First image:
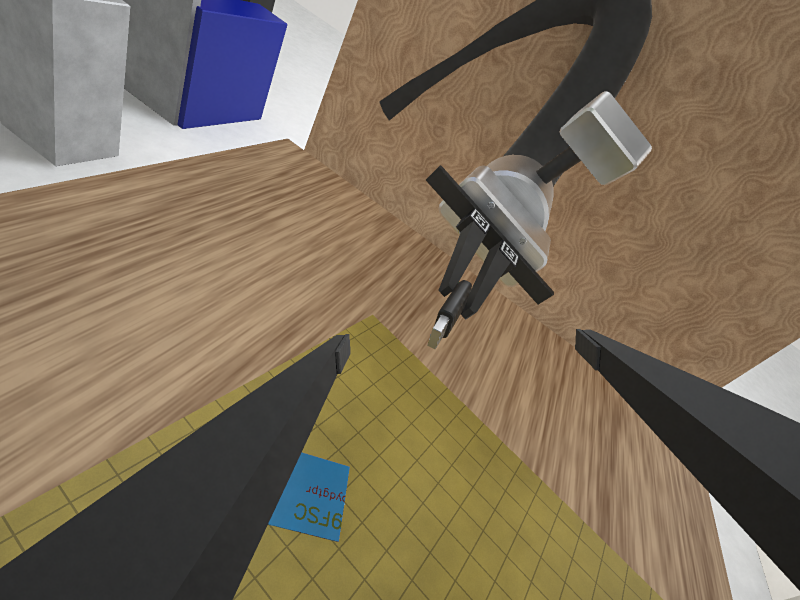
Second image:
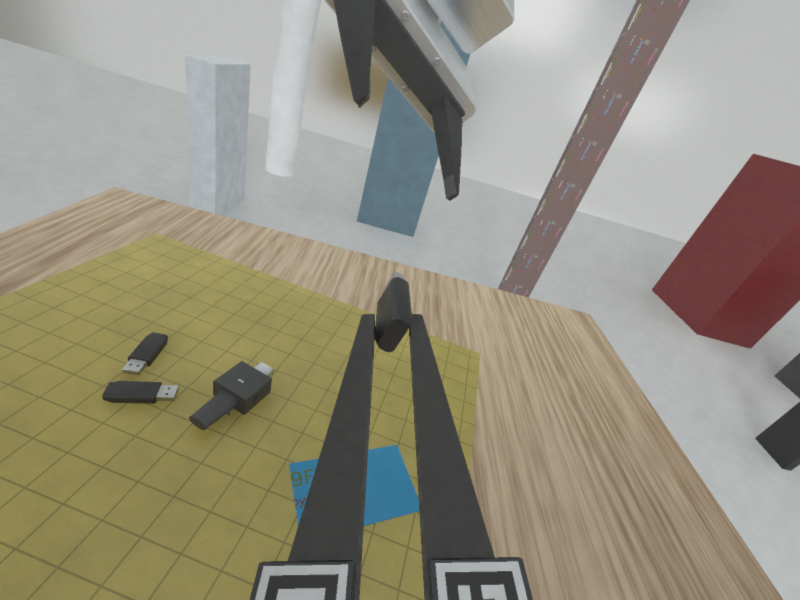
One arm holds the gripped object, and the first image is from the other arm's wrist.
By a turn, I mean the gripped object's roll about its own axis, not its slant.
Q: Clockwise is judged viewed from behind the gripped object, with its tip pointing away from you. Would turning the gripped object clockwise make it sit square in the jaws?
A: No
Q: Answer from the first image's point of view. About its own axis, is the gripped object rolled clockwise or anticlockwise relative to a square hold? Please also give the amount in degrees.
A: Anticlockwise, 29°
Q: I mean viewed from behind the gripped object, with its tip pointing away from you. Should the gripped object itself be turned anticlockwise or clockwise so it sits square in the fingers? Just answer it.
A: Anticlockwise
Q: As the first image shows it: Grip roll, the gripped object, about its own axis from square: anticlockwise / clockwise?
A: Anticlockwise
